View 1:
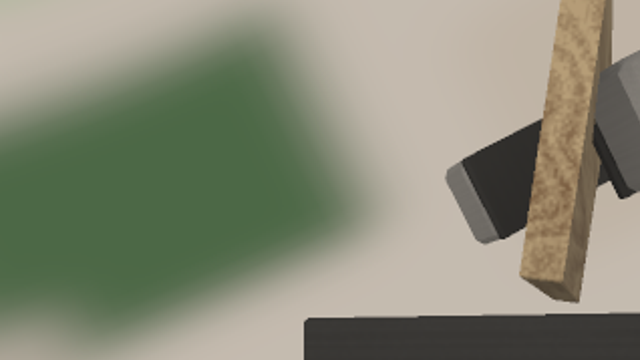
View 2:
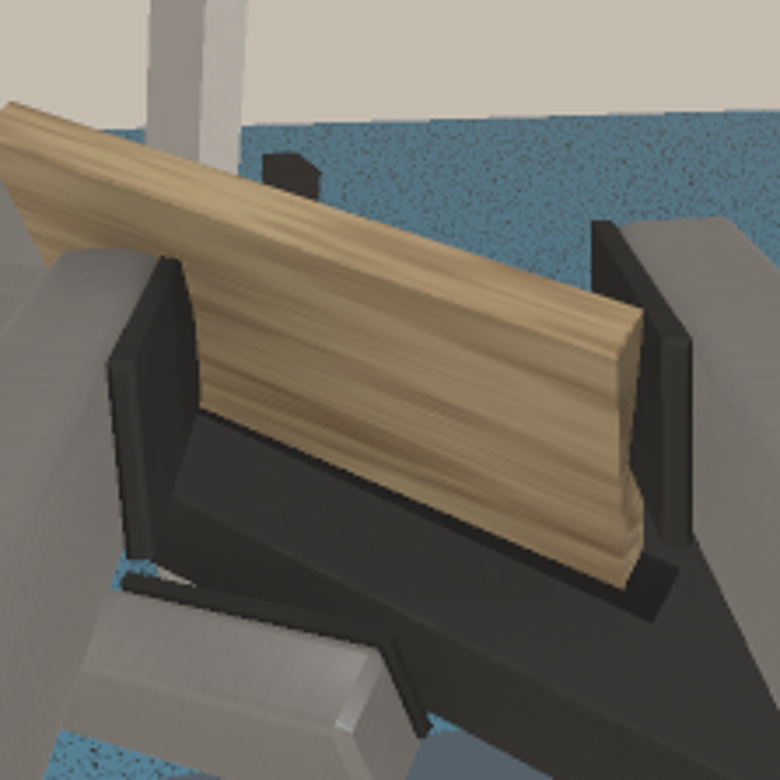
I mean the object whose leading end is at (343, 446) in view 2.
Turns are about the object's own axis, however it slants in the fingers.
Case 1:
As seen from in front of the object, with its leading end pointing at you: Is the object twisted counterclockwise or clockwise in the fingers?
Counterclockwise
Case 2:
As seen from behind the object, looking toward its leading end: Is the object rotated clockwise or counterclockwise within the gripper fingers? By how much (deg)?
30 deg clockwise
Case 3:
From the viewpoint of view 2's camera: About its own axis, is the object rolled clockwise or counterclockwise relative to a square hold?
Clockwise
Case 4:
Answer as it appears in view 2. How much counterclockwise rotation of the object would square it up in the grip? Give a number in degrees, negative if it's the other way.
30
